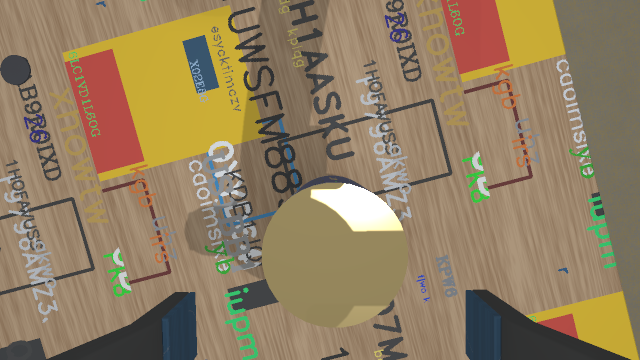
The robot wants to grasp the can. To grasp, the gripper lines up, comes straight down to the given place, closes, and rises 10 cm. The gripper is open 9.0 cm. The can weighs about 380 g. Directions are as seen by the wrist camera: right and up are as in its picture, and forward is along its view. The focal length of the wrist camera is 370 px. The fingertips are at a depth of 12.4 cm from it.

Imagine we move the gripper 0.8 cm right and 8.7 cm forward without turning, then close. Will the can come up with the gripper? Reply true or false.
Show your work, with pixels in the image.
Open fingertips: (261, 263) and (418, 262)
Their height above the table: 8.5 cm
Way in: clear.
The fingers overlap it by 2.5 cm from their tips.
Width at the pads: 7.3 cm
Once gripped, the pads press on it head-on.
Weight: about 380 g
Center of mass: (332, 234), 1.0 cm horizontally from the middle of where it's gripped
The pads can hold that.
Answer: true

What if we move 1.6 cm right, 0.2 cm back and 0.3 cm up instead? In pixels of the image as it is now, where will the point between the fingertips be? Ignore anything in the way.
(378, 315)
